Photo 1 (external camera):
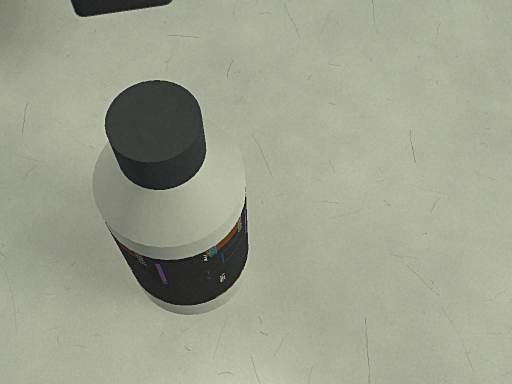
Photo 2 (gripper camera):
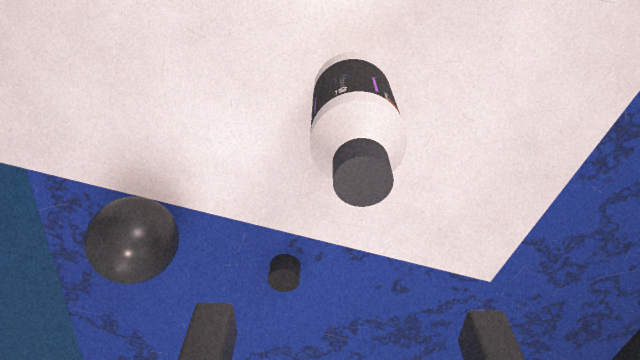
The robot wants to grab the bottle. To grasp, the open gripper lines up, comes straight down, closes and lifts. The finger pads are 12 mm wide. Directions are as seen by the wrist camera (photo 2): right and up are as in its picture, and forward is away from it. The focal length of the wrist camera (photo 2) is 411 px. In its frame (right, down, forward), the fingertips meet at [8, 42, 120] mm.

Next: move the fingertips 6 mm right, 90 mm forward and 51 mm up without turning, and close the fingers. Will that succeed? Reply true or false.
true

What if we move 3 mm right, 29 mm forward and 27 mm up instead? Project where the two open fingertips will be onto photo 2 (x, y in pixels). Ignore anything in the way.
[261, 216] and [443, 222]

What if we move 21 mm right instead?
[309, 319] and [534, 325]

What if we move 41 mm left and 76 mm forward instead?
[183, 265] and [321, 269]

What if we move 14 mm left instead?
[186, 319] and [412, 325]

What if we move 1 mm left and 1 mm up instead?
[231, 317] and [457, 323]

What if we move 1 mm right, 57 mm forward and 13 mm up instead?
[265, 244] and [418, 248]

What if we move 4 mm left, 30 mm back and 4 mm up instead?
[189, 347] and [489, 355]
